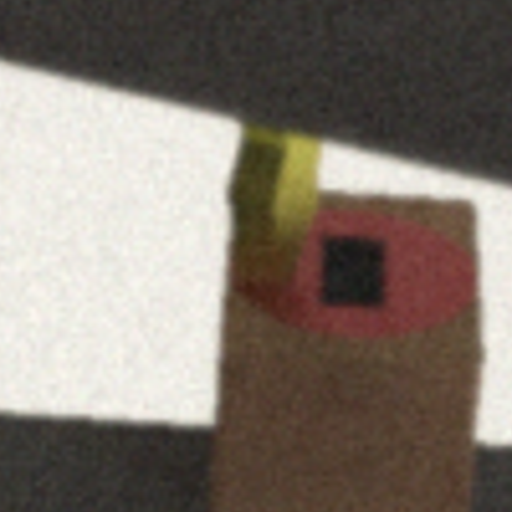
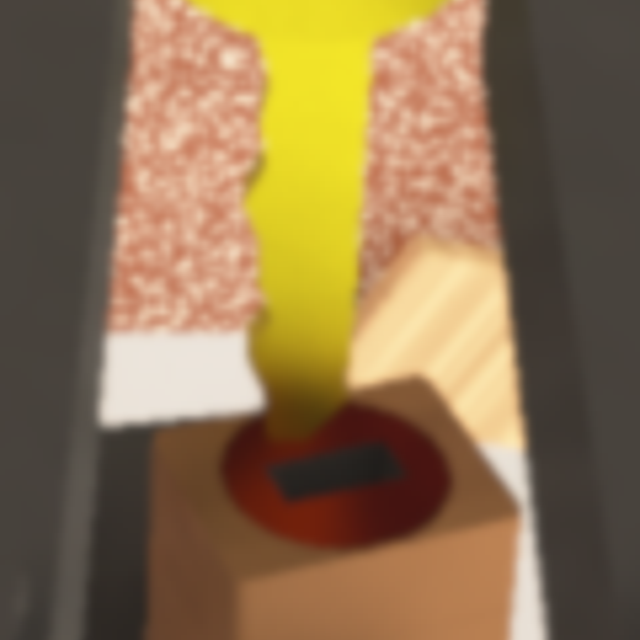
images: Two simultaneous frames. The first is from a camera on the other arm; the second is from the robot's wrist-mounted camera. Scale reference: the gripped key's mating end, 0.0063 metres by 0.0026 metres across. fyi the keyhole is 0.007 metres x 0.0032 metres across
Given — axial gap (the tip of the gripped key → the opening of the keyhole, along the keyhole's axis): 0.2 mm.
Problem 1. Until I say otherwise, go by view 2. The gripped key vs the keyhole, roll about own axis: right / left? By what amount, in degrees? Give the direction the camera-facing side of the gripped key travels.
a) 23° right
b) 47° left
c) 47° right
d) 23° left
d

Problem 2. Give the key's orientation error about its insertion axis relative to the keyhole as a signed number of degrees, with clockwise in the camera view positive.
23°

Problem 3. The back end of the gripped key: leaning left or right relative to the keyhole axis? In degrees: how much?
0°

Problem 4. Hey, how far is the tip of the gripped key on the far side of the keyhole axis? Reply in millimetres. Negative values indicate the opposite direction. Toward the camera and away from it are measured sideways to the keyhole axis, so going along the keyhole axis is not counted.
3.5

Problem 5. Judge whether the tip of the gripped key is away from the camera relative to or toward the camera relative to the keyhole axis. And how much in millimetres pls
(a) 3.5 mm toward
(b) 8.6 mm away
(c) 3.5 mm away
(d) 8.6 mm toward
c

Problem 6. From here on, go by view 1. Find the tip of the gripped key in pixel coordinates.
(264, 274)

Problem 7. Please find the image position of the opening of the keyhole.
(352, 271)

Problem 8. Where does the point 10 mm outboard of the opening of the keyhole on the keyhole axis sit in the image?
(368, 89)

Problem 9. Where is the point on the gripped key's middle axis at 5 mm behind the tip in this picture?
(270, 184)

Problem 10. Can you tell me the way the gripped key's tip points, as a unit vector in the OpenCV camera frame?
[-0.02, 0.83, 0.56]

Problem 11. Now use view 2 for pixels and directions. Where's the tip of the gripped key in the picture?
(286, 424)

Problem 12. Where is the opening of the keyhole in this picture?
(335, 472)

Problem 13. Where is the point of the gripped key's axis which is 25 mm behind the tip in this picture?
(308, 24)

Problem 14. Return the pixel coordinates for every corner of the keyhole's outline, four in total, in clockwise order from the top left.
(262, 467), (383, 440), (409, 477), (286, 505)

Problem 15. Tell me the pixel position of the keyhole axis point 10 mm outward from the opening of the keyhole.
(345, 316)

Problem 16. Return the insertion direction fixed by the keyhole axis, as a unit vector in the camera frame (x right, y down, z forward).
[-0.02, 0.90, 0.43]

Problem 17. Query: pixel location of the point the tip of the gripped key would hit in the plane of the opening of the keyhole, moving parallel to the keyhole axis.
(286, 426)

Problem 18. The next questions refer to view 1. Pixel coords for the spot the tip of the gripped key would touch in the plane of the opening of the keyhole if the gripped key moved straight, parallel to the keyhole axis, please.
(263, 276)
